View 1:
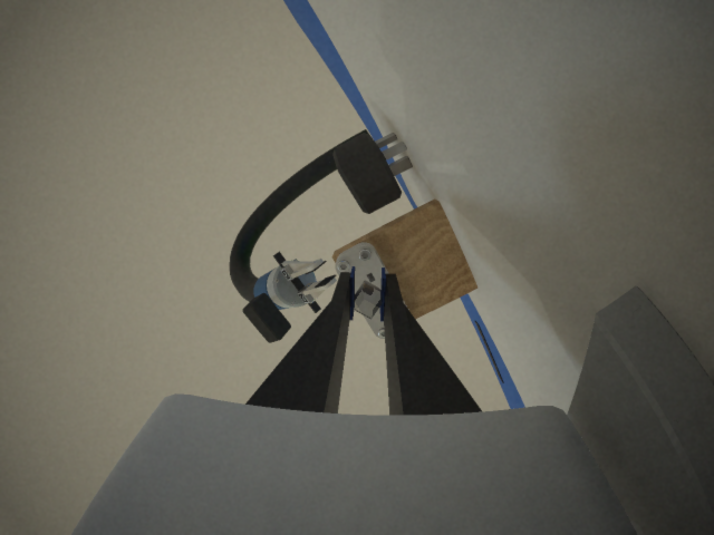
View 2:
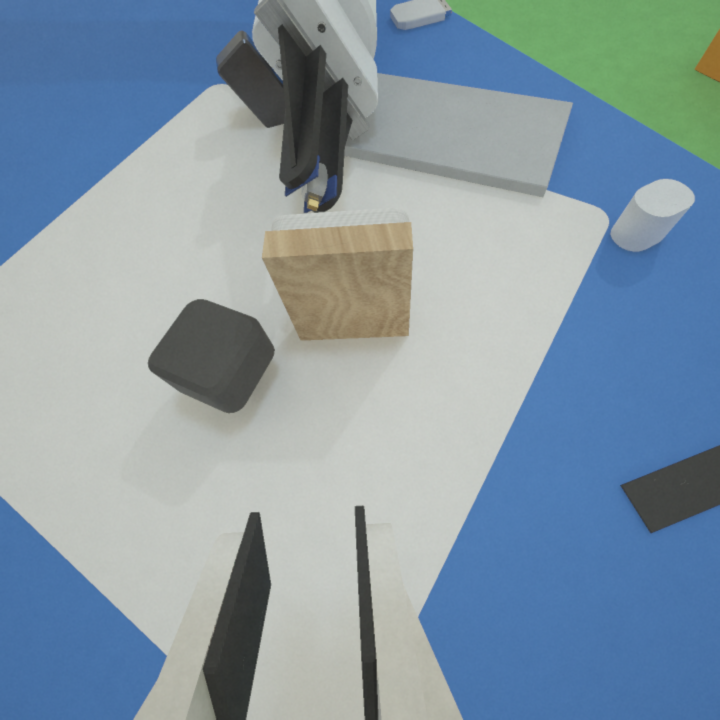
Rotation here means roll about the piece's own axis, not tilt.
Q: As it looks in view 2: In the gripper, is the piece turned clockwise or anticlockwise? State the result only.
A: anticlockwise

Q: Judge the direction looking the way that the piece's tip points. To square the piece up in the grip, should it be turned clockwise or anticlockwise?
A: anticlockwise

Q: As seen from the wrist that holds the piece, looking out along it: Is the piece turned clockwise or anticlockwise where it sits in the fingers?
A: clockwise
